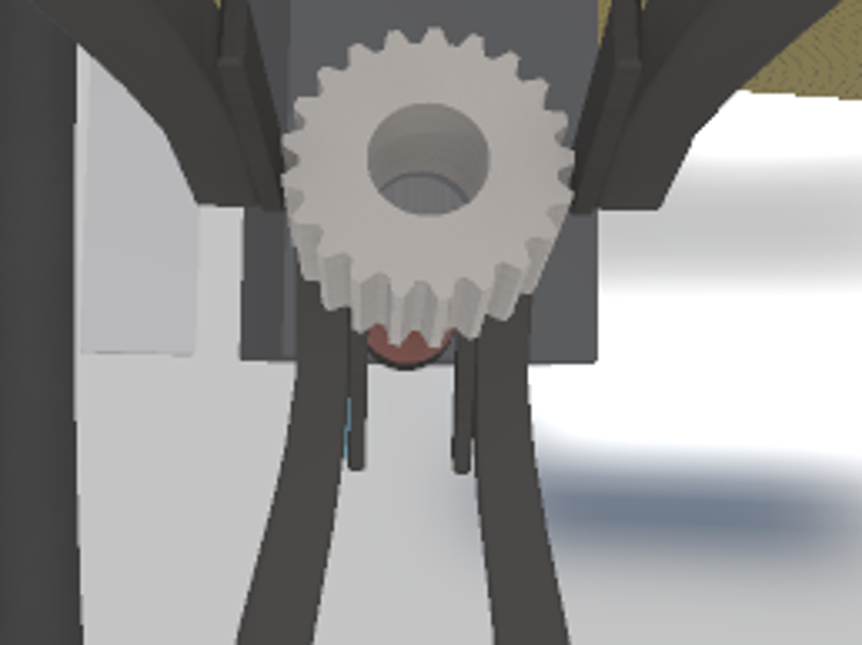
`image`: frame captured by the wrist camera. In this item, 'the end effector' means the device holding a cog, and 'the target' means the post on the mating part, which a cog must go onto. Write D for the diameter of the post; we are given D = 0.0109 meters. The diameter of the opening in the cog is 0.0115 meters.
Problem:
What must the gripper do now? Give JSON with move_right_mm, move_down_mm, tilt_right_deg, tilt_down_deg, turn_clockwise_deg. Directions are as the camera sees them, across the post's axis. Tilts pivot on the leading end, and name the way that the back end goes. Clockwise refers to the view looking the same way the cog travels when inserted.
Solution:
{"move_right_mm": -0.2, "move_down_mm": 0.0, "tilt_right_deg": -1, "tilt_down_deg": 8, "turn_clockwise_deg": 0}

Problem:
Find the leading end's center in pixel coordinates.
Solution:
[421, 221]

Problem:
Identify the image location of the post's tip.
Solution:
[418, 225]

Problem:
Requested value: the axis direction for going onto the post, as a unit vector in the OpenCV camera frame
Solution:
[0.00, 0.19, 0.98]

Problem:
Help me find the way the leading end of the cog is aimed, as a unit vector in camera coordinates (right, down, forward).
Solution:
[0.00, 0.32, 0.95]

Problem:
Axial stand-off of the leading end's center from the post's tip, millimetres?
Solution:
Can't tell exactly from nearly end-on: roughly 0 to 4 mm. A side view would settle it.

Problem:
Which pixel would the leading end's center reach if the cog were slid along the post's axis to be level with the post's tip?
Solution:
[420, 225]

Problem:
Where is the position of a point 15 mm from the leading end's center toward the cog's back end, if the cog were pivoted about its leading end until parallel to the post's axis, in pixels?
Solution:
[426, 184]

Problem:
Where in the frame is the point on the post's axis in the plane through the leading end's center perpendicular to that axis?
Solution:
[419, 221]
